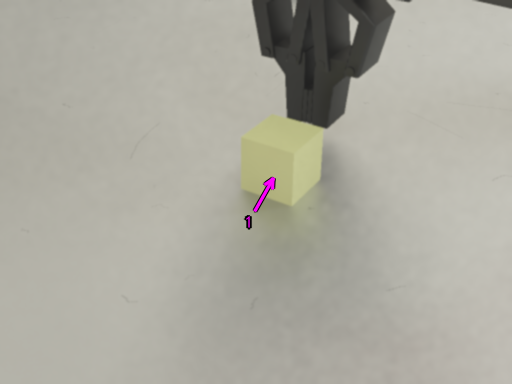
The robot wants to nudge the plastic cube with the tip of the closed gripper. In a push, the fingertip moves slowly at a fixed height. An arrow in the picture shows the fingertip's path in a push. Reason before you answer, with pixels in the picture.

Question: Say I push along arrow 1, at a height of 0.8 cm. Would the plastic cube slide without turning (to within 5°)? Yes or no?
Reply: Center of mass: (281, 158)
Path: (255, 210) to (272, 179)
Looking along the push, its line passes 0.1 cm left of the center of mass.
That leaves almost no lever to turn it.
Answer: Yes
